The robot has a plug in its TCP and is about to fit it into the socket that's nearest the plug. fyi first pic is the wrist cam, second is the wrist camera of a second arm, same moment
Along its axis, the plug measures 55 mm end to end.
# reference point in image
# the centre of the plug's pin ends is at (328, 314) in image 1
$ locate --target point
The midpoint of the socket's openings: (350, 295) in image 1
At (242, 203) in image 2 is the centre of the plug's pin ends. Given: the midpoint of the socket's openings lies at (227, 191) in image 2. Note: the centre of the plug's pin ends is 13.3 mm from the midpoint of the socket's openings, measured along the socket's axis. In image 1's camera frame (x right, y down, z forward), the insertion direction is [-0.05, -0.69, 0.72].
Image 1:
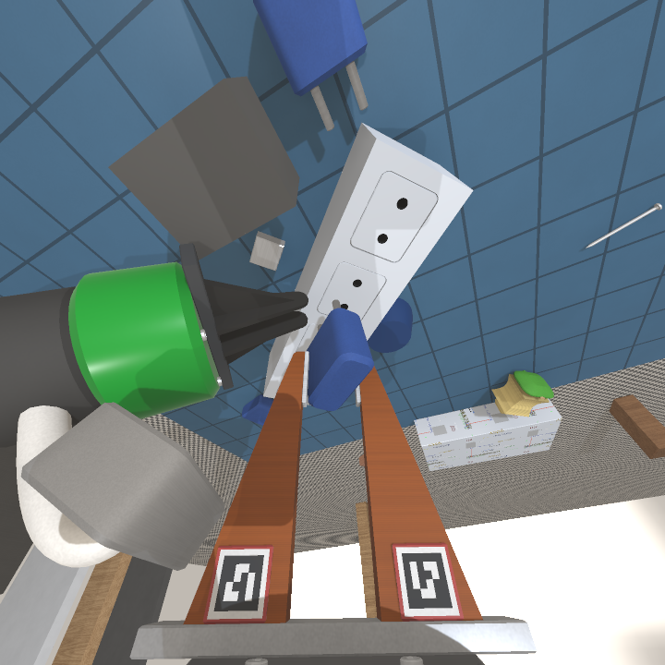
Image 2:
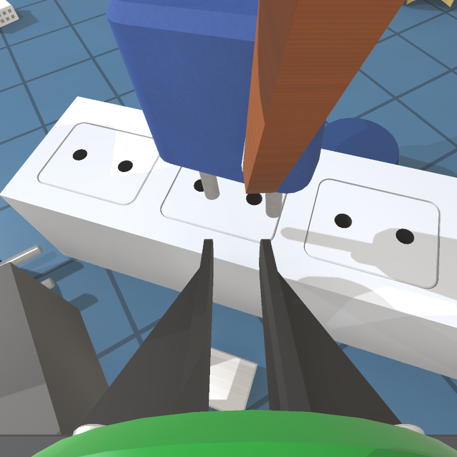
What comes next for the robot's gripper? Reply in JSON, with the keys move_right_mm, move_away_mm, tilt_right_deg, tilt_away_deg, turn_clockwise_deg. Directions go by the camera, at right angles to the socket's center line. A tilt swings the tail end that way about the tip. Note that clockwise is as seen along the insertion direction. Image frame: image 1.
{"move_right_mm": 14.5, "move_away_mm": -2.1, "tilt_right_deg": -4, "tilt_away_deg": 3, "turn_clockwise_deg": -5}
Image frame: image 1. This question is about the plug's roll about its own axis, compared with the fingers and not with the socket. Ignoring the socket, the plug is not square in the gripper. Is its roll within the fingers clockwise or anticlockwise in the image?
Clockwise
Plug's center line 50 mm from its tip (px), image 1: (338, 379)
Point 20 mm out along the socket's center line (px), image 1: (353, 316)
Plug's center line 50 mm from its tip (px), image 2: (221, 22)
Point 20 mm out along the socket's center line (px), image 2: (224, 151)
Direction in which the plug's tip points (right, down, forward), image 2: [0.10, 0.54, 0.84]
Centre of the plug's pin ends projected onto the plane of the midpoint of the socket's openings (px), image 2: (242, 226)
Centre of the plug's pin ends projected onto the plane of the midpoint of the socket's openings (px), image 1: (327, 301)
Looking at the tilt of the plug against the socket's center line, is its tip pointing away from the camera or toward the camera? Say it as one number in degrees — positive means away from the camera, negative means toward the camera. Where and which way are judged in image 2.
-3
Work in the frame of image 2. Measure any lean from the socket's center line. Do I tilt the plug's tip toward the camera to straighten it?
No.
